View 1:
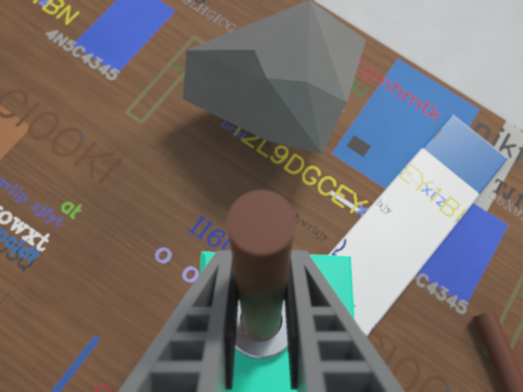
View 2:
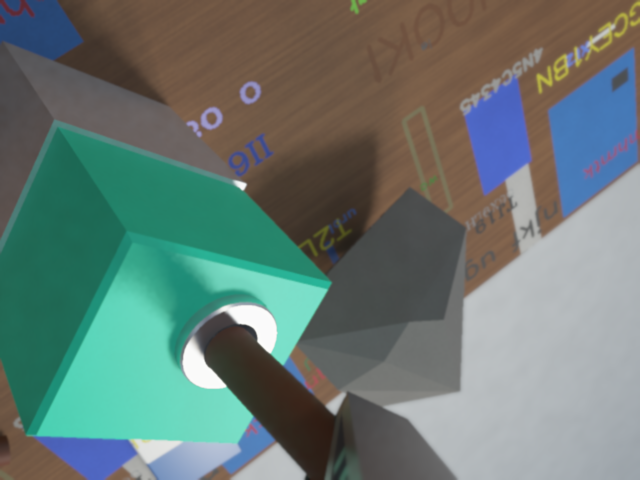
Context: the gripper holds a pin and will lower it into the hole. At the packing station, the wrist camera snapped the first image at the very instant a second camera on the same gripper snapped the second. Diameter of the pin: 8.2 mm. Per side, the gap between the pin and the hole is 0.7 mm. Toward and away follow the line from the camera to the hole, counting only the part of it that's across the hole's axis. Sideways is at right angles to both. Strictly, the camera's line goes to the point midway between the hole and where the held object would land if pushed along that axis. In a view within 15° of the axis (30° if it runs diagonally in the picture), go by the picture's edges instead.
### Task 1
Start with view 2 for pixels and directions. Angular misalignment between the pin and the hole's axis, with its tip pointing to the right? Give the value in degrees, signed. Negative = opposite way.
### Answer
-7
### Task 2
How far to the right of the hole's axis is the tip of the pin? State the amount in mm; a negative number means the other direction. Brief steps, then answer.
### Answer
Tip at (228, 349), hole at (231, 348)
Gap along the axis ≈ 0.6 mm
Pushed straight in, it lands at (226, 346)
Its miss has a component of 3.3 px to the left
Scale that way ≈ 6.41 px/mm
Offset = 3.3 / 6.41 = 0.5 mm
Answer: -0.5
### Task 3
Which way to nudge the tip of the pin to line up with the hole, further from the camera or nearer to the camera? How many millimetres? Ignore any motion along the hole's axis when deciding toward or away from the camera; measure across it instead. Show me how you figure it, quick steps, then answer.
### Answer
Tip at (228, 349), hole at (231, 348)
Gap along the axis ≈ 0.6 mm
Pushed straight in, it lands at (226, 346)
Its miss has a component of 3.7 px nearer to the camera
Scale that way ≈ 4.3 px/mm
Offset = 3.7 / 4.3 = 0.9 mm
Answer: Further, 0.9 mm
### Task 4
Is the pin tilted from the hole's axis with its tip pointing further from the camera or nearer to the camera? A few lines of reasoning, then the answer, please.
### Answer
If it were straight, the pin would be seen about 47° from end-on
It's seen about 45° from end-on
Its tail end leans 47 - 45 = 2° nearer to the camera, so its tip points further from the camera
Answer: Further
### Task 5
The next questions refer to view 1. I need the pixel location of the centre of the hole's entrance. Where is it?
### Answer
(261, 318)
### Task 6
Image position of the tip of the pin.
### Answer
(261, 322)
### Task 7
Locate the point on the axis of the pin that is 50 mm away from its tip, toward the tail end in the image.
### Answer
(261, 258)
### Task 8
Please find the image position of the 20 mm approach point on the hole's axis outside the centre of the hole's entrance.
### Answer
(273, 301)
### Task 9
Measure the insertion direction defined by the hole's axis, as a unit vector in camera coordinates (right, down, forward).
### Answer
[-0.12, 0.35, 0.93]
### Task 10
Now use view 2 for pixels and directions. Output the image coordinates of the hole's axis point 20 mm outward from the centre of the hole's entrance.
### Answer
(291, 433)
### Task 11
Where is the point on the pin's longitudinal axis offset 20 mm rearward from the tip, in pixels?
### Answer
(299, 422)
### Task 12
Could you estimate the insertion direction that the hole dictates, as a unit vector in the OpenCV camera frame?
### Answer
[-0.51, -0.50, 0.70]
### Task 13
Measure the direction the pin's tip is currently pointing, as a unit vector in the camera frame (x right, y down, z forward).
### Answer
[-0.58, -0.40, 0.71]
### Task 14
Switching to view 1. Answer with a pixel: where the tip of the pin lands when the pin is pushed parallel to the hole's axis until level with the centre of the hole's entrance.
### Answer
(261, 323)
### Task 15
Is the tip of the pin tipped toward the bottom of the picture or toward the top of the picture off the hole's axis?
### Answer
Down
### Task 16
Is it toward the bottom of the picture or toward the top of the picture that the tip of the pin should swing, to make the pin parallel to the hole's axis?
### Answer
Up
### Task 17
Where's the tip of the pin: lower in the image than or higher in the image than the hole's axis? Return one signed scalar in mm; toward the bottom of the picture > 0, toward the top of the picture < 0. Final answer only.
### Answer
+1.0
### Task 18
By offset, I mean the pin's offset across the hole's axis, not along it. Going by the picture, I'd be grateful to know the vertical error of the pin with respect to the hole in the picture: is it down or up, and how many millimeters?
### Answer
Down, 1.0 mm
